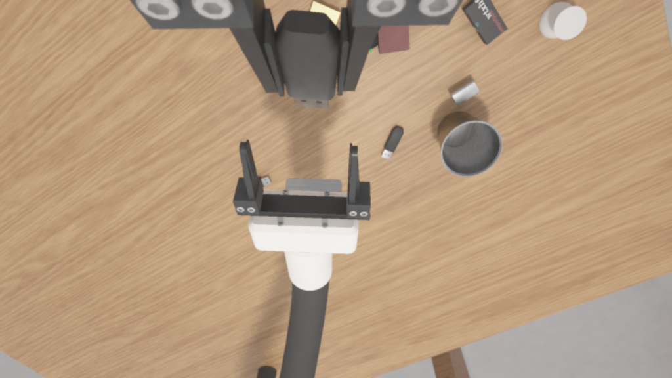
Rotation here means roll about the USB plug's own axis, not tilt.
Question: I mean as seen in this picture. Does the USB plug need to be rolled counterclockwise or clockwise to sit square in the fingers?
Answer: Counterclockwise
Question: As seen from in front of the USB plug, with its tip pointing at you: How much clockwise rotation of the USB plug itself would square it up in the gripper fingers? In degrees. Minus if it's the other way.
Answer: 6
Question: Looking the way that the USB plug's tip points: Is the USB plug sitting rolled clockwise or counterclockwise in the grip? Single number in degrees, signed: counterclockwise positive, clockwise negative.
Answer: -6
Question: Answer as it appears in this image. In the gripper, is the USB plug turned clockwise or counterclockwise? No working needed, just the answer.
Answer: Clockwise
